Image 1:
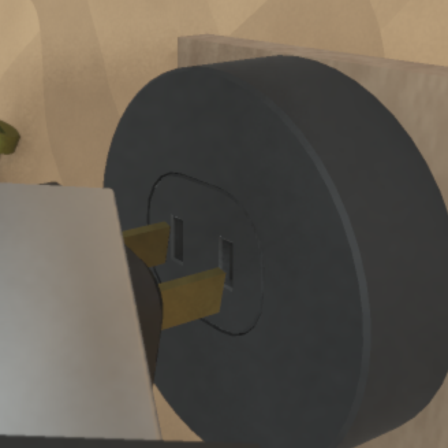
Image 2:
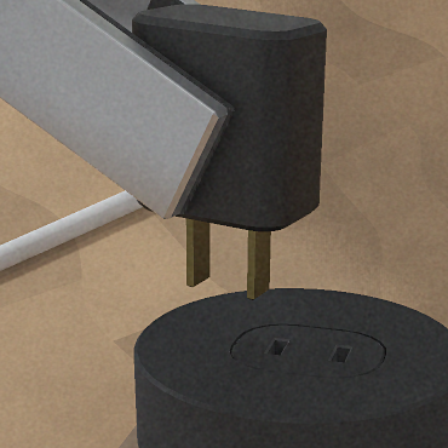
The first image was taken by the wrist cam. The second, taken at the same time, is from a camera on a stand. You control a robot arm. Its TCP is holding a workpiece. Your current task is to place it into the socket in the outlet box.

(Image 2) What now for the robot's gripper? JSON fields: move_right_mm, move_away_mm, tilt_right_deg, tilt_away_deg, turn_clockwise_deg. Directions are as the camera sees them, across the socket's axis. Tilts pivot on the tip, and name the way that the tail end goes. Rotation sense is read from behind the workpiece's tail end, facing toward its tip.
{"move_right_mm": 15.6, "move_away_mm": 2.1, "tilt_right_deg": -1, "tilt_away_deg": 0, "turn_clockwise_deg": -13}
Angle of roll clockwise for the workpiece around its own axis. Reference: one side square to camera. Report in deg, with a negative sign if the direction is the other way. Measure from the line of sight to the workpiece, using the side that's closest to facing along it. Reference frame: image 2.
28
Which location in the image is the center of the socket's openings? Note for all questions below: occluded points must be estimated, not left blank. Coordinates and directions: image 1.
[200, 251]
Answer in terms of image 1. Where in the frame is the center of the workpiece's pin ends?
[192, 264]
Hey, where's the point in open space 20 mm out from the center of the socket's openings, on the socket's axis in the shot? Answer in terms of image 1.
[97, 278]
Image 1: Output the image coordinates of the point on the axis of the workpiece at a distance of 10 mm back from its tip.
[134, 280]
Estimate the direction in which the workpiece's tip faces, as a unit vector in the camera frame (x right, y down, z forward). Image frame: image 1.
[0.87, -0.12, 0.47]
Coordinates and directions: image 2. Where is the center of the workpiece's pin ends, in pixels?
[228, 288]
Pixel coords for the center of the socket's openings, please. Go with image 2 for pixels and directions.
[308, 349]
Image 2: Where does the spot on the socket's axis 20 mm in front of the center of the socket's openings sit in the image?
[311, 252]
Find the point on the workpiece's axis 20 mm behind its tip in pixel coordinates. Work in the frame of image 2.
[229, 185]
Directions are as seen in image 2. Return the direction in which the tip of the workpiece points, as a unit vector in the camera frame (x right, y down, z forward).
[-0.07, 0.90, 0.43]
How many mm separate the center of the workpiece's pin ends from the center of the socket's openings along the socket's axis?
13.1 mm
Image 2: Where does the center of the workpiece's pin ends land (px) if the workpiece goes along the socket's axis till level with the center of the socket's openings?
[228, 352]
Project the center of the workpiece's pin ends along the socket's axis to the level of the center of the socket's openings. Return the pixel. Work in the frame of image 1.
[262, 245]
